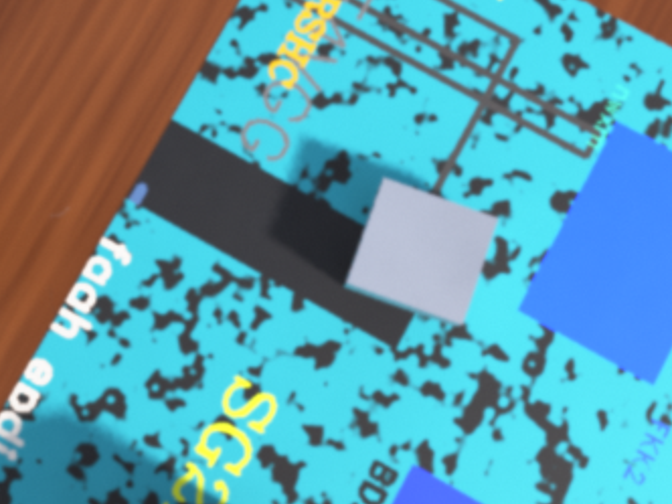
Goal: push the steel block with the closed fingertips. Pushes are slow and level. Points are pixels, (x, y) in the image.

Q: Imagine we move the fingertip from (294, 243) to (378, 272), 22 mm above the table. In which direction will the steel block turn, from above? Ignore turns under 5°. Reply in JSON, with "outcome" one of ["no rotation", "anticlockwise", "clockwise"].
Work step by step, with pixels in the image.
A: In the image, it goes mostly right.
The center of mass is at (419, 253).
The push's line passes below the center of mass.
Pushing right, below the center of mass, turns it counterclockwise.
Answer: {"outcome": "anticlockwise"}
